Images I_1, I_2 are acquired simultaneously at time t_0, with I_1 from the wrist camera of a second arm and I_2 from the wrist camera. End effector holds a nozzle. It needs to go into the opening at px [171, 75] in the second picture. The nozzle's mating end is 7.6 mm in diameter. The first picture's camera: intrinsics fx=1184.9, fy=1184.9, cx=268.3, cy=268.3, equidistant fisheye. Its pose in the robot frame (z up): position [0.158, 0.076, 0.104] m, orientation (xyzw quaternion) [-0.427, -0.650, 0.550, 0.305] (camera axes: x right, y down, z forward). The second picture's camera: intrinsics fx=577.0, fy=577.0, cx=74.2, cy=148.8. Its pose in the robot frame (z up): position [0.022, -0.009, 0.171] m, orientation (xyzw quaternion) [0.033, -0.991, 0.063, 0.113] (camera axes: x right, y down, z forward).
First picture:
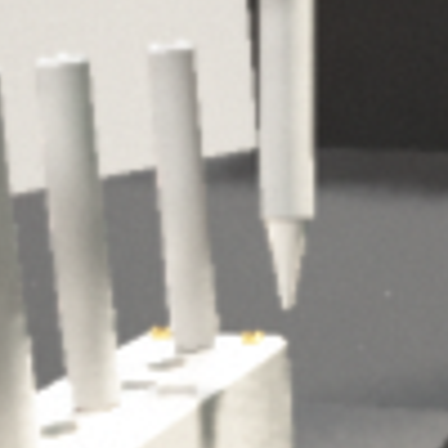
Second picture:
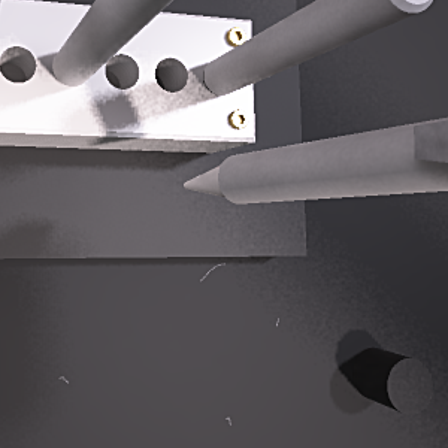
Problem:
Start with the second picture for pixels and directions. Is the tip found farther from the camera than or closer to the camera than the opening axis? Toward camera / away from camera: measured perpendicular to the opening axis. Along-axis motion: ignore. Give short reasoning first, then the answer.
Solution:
The second picture: tip at (186,185), opening at (171,75)
The first picture: tip at (287,308), opening at (165,365)
Let g be the gap along the axis, d the offset away from the second picture's camera, and s the offset downward in the second picture
s ≈ 25.6 mm
In the second picture it looks -9.7 mm out along the axis: 0.45 g + 0.88 d - 0.17 s = -9.7
In the first picture it looks 8.2 mm out along the axis: 0.96 g + 0.28 d - 0.04 s = 8.2
Solving: g = 13.4 mm, d = -12.9 mm
=> Closer

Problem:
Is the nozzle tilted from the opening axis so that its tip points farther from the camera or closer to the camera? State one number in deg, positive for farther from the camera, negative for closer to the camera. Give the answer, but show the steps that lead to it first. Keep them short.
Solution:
Tip at (186,185)
50 mm back along its center line: (393,160)
If it were straight, that would be at (337,165)
The difference has a component of 59.4 px farther from the camera
At about 6.03 px/mm, that's 59.4 / 6.03 = 9.9 mm
Its rear end leans asin(9.9 / 50) = 11° that way, so its tip points closer to the camera
=> -11

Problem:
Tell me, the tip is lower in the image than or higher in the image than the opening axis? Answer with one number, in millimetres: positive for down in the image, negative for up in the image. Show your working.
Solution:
Tip at (186,185), opening at (171,75)
Gap along the axis ≈ 13.4 mm
Pushed straight in, it lands at (163,188)
Its miss has a component of 103.2 px down in the image
Scale that way ≈ 4.04 px/mm
Offset = 103.2 / 4.04 = 25.5 mm
=> +25.5
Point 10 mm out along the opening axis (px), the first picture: (161,316)
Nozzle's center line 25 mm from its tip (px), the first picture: (286,172)
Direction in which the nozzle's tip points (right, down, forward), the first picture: [0.01, 1.00, 0.01]
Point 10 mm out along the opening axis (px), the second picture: (188,64)
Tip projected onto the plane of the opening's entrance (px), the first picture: (292,377)
